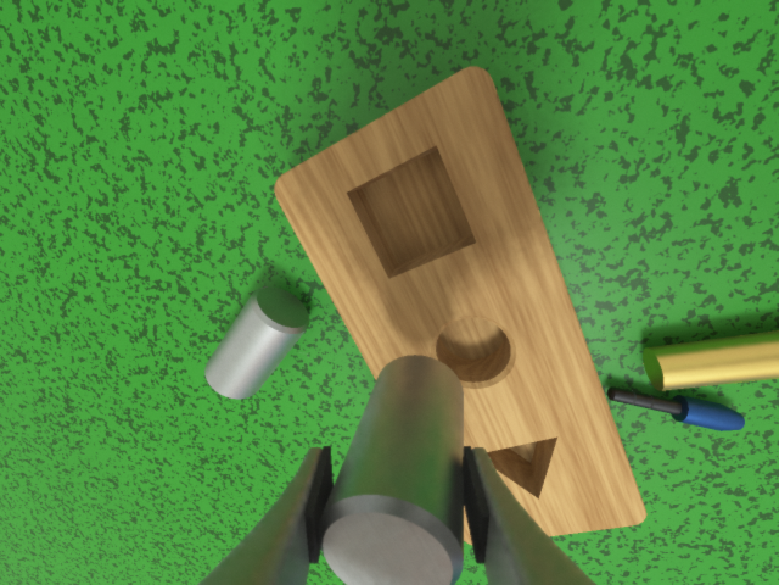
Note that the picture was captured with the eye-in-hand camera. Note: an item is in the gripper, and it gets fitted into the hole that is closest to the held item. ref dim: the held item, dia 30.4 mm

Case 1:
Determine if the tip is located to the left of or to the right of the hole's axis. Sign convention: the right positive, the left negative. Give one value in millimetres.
-19.0
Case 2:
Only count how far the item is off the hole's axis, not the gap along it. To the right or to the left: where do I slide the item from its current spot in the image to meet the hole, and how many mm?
To the right, 19.0 mm
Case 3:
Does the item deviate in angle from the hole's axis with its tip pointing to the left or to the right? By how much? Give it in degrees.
0°
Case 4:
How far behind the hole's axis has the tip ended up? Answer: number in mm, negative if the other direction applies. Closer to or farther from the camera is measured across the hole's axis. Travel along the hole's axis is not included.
-1.6
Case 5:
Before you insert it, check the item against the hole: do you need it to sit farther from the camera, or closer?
Farther
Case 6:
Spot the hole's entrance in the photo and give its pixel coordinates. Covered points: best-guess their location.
[472, 353]
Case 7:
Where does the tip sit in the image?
[419, 390]
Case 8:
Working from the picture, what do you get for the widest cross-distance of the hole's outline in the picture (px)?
76
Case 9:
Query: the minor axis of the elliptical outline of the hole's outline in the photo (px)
65
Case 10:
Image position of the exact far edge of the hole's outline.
[469, 384]
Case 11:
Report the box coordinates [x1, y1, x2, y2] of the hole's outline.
[435, 319, 511, 384]
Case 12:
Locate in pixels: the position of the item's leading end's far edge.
[418, 420]
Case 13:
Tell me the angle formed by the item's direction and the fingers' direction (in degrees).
11
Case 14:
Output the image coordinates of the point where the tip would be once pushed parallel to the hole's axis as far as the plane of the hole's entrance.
[428, 345]
